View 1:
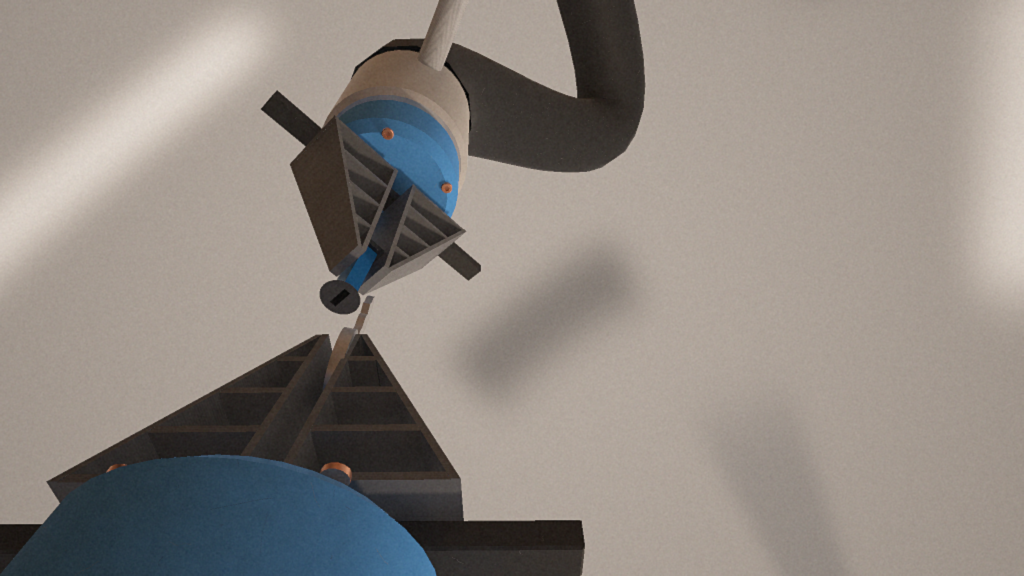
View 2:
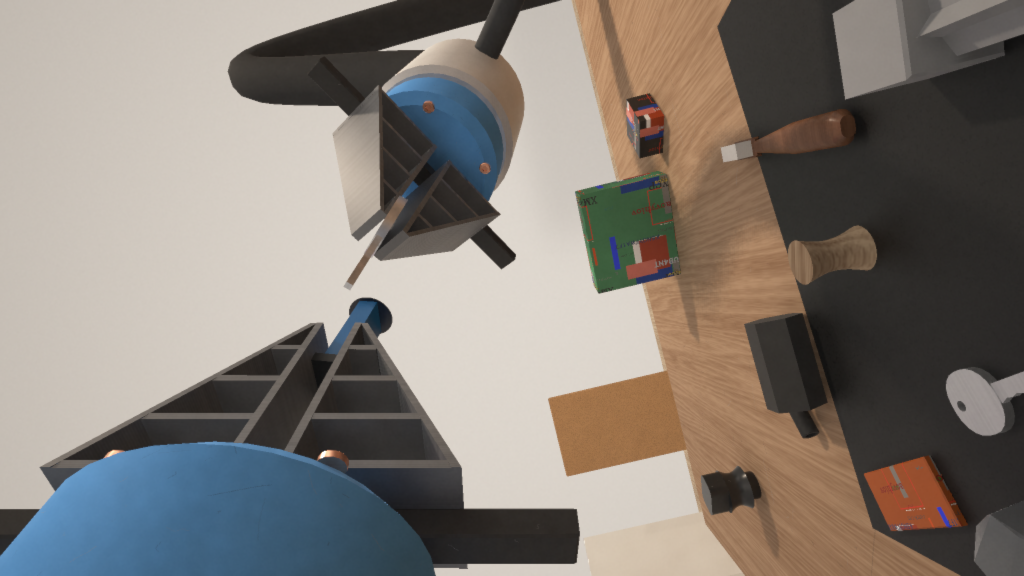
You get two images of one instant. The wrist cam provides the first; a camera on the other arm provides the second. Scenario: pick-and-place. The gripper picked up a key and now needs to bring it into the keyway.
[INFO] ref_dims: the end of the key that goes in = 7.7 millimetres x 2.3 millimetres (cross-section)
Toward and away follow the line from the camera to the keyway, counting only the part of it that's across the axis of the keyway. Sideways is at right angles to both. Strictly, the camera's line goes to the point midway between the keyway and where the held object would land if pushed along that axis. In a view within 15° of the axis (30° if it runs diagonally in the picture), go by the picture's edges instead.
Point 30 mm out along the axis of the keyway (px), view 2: (399, 268)
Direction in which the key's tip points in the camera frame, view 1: [0.00, -0.50, 0.87]
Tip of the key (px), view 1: (370, 298)
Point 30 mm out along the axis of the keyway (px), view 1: (307, 354)
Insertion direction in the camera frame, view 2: [-0.12, 0.51, -0.85]
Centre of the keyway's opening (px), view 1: (340, 297)
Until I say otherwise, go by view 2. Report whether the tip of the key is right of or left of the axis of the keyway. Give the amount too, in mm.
10.5 mm left
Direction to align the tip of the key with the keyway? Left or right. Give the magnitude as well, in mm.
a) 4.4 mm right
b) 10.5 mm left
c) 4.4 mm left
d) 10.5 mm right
d
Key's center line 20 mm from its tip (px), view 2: (369, 252)
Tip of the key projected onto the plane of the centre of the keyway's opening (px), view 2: (345, 289)
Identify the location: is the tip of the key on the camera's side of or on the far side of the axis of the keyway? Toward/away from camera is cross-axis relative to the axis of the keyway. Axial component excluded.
Camera's side
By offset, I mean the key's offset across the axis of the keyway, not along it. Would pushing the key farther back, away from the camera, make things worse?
No
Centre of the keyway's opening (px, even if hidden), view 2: (370, 316)
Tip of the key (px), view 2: (348, 286)
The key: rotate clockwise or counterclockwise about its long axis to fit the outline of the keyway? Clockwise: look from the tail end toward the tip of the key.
Clockwise
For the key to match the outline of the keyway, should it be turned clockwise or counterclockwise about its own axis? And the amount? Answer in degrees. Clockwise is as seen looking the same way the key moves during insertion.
34° clockwise
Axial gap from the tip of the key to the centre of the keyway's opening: 2.1 mm
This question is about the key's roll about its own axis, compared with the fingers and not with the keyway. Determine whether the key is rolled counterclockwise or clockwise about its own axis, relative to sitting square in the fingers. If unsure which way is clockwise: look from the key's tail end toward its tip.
Clockwise
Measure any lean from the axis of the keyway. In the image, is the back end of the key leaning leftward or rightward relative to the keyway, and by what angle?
Leftward, 2°
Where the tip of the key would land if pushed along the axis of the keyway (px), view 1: (372, 295)
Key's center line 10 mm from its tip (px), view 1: (364, 315)
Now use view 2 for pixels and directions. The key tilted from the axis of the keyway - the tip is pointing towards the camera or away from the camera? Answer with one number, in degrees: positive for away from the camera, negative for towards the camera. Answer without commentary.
2
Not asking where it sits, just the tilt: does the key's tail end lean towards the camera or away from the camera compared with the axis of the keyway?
Towards
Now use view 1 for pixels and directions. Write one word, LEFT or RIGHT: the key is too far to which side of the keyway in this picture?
RIGHT
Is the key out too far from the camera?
No
